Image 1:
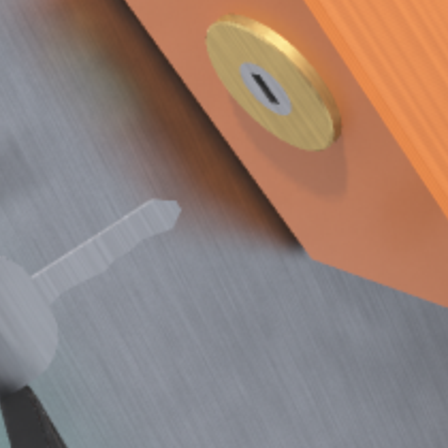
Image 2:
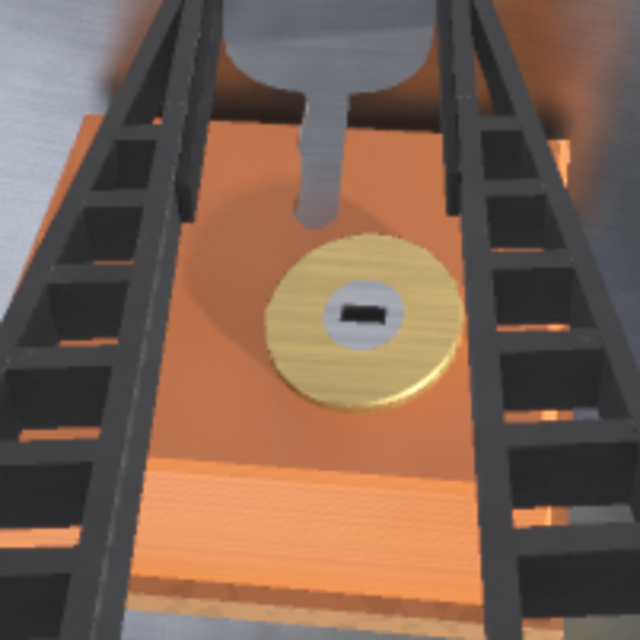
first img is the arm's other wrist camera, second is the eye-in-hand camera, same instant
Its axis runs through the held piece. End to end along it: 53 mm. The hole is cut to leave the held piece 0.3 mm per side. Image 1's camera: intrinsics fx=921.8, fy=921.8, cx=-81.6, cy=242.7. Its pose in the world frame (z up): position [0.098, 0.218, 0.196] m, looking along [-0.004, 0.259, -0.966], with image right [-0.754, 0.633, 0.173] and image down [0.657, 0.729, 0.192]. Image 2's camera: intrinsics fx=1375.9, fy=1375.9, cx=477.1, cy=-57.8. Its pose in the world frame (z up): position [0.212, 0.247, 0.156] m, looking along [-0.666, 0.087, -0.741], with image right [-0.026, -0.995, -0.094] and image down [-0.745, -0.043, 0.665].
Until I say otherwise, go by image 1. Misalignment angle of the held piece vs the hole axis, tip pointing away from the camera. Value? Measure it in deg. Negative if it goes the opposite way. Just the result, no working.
3
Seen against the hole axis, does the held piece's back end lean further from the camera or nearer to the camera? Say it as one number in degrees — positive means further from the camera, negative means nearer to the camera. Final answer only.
-3
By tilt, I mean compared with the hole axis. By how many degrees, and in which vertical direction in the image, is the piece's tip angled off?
8° down
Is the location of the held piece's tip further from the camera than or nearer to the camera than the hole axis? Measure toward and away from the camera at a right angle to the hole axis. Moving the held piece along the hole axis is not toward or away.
nearer
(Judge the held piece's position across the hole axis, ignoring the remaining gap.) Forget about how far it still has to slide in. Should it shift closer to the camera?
No
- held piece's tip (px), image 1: (176, 205)
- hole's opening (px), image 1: (265, 88)
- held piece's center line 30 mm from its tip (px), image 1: (34, 296)
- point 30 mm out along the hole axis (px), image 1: (139, 199)
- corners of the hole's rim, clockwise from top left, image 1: (250, 73), (259, 74), (280, 104), (271, 103)
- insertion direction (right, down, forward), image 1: [0.75, -0.66, 0.00]
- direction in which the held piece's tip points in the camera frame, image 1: [0.84, -0.54, 0.04]
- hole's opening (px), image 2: (363, 314)
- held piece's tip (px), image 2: (313, 222)
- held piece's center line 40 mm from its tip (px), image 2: (329, 18)
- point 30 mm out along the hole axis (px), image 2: (345, 189)
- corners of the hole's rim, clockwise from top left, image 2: (342, 304), (387, 307), (384, 324), (339, 321)
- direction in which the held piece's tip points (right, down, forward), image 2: [-0.13, 0.73, 0.67]
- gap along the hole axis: 26.1 mm
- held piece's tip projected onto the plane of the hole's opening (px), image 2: (332, 329)
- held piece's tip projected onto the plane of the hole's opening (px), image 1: (287, 108)
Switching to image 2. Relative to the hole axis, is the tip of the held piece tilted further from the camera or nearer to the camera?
further
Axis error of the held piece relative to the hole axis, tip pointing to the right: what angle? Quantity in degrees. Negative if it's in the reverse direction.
-8
